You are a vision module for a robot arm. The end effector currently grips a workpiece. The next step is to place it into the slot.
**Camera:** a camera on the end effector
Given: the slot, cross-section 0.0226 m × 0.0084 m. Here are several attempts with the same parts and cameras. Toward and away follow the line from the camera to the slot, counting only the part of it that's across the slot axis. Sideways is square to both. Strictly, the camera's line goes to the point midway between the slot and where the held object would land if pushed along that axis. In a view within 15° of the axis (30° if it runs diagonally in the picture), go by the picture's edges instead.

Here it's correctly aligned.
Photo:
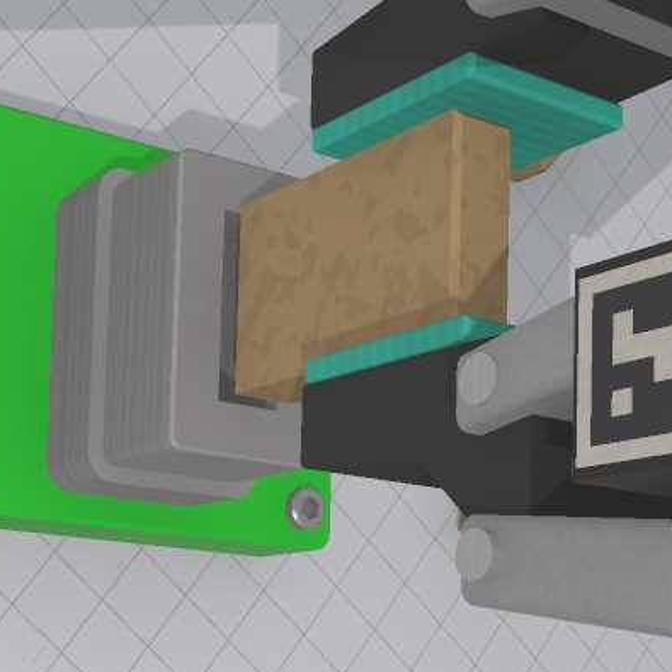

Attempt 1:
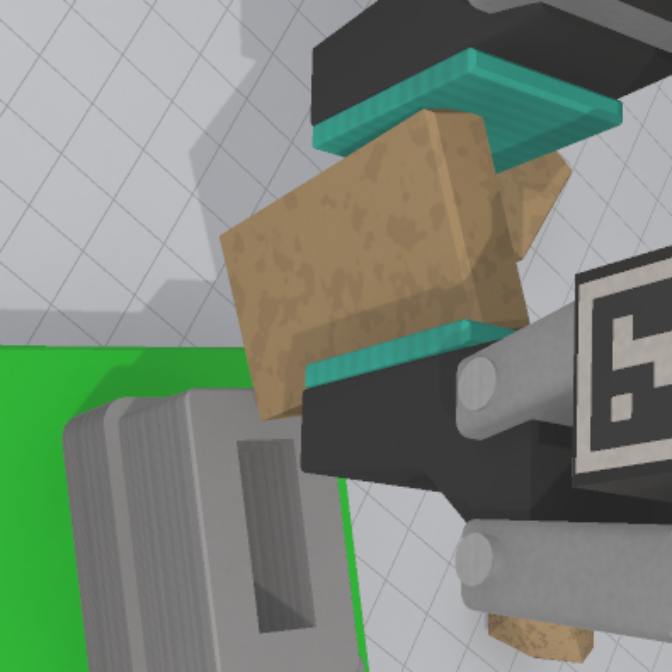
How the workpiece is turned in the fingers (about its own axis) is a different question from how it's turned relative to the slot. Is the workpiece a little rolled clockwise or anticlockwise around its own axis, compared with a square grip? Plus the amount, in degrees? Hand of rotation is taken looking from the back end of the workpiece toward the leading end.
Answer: 14 degrees anticlockwise
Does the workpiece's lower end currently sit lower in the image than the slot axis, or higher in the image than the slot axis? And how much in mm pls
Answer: 23.4 mm higher
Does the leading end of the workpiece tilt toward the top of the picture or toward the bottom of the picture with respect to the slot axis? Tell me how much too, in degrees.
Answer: 3 degrees down
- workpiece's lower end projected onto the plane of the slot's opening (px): [248, 333]
